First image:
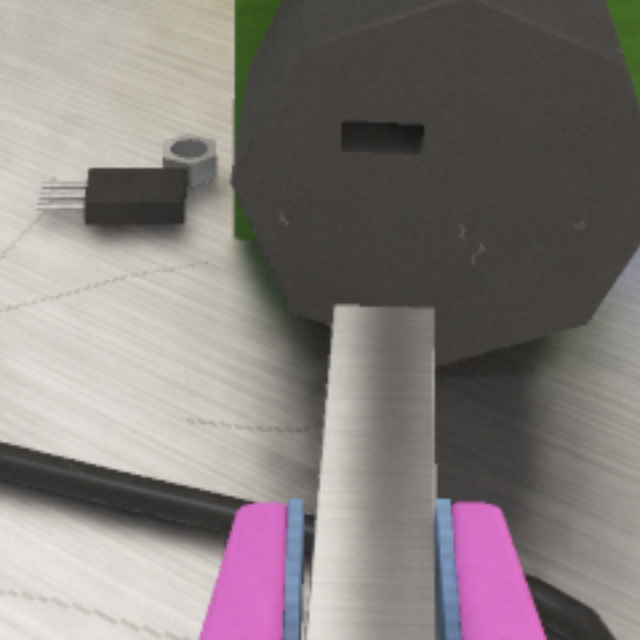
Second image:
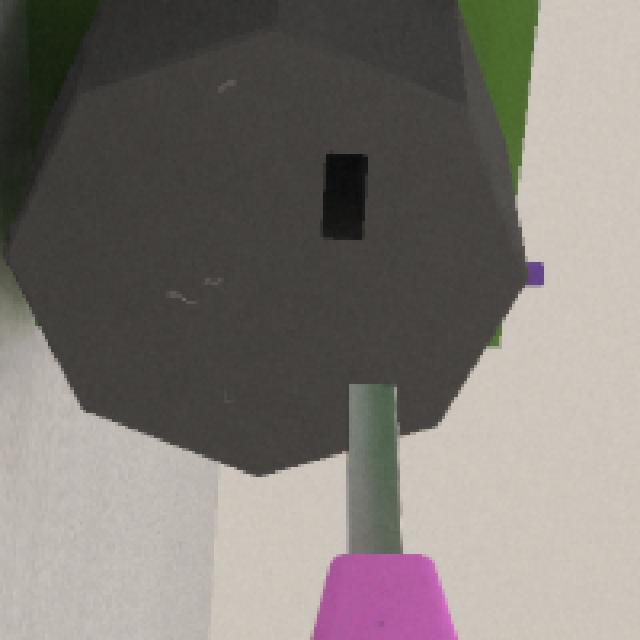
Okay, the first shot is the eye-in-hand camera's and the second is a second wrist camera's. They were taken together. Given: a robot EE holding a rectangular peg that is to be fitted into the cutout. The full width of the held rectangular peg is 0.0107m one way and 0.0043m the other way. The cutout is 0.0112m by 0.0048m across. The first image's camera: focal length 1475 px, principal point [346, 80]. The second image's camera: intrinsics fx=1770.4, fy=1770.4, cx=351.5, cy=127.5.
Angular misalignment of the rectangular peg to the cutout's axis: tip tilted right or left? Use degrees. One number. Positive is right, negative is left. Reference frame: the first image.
2
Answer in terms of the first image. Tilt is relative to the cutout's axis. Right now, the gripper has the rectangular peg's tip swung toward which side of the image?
Right
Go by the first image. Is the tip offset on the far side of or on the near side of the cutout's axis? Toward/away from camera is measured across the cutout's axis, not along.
Near side
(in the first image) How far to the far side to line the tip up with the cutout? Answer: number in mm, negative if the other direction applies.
2
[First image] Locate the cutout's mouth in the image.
[382, 137]
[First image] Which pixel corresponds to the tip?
[383, 322]
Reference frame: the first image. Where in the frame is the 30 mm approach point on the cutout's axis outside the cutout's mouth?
[383, 264]
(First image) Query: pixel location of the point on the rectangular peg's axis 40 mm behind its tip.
[372, 610]
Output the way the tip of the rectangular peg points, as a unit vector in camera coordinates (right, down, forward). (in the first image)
[0.05, -0.46, 0.89]
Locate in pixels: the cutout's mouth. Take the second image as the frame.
[344, 197]
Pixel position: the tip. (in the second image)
[370, 434]
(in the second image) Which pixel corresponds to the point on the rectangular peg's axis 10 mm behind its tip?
[372, 502]
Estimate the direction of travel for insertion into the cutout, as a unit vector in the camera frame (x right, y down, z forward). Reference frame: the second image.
[0.00, -0.45, 0.89]
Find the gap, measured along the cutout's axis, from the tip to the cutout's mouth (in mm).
45 mm
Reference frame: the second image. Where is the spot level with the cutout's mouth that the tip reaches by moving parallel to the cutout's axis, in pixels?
[366, 197]
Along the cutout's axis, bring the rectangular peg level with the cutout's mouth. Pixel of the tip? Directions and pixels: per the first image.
[381, 121]
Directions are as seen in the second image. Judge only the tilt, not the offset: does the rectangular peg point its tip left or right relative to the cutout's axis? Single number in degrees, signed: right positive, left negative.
0
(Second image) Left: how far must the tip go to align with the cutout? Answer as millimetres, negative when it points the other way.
2
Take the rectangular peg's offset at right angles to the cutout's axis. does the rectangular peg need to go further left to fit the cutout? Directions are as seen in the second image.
yes
